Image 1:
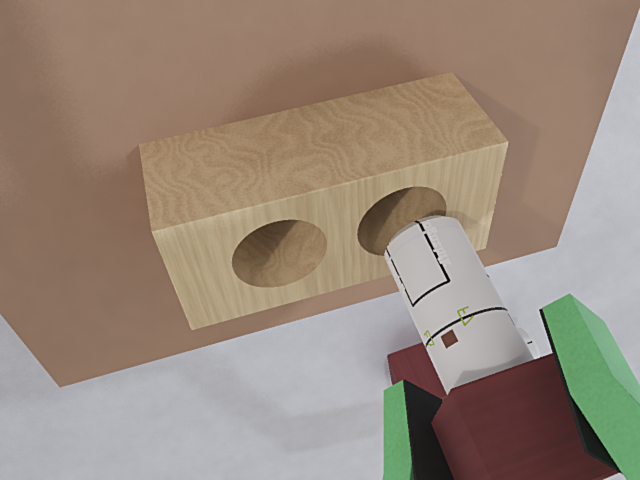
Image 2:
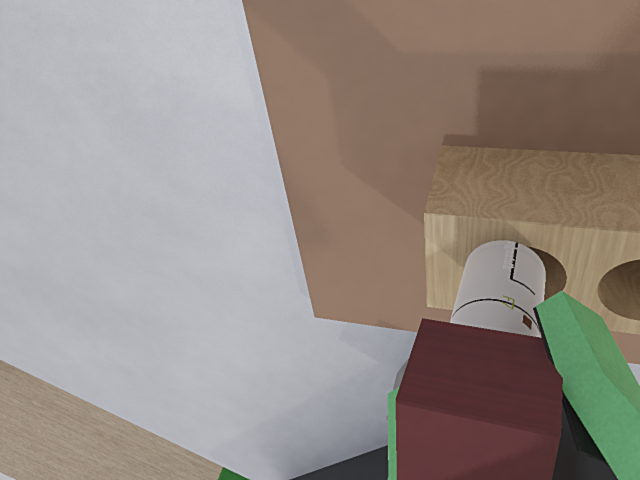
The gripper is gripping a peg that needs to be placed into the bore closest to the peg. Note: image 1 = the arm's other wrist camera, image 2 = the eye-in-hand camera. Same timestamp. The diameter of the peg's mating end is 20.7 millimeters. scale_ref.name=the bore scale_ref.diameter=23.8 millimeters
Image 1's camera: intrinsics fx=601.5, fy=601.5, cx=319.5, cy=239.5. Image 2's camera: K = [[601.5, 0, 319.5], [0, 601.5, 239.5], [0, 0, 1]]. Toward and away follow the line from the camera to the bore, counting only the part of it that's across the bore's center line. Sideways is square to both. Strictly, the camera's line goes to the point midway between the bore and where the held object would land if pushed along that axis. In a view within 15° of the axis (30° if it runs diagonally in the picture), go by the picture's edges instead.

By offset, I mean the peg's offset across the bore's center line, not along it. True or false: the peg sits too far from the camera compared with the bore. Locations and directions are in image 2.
False
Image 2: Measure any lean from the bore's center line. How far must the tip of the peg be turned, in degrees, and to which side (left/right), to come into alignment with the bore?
2 degrees, left
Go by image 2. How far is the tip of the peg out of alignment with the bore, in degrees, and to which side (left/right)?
2 degrees, right
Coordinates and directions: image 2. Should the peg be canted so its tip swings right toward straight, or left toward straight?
Left
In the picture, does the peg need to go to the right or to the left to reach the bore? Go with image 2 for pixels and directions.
It needs to go to the right.
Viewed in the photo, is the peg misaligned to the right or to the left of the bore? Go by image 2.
Left
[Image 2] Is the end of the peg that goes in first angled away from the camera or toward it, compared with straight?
away
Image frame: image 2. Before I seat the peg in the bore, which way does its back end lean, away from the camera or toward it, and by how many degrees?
Toward the camera, by 11 degrees.
